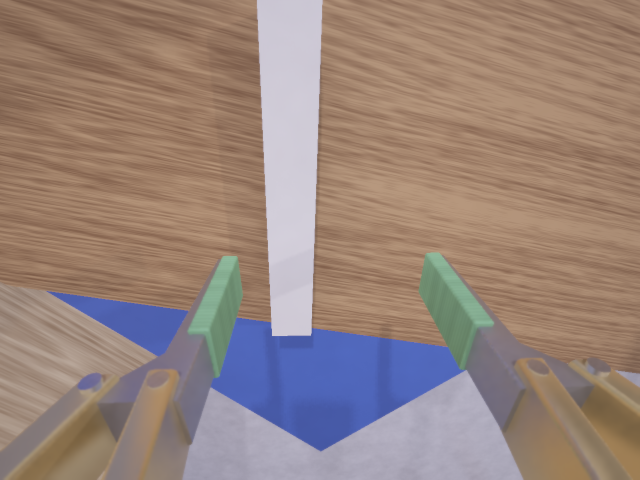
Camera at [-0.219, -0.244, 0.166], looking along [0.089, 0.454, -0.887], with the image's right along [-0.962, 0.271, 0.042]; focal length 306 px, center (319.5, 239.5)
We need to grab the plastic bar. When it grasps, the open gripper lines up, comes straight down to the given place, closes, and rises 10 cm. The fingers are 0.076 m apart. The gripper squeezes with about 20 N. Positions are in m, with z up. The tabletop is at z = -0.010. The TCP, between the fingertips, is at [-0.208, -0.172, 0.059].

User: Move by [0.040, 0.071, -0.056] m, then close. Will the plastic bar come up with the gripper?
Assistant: Yes

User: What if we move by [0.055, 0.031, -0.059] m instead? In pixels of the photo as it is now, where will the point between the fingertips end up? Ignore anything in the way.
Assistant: [256, 283]

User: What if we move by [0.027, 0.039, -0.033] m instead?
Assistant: [300, 307]

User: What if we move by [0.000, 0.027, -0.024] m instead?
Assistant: [341, 290]

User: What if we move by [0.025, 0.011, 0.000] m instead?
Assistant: [285, 308]
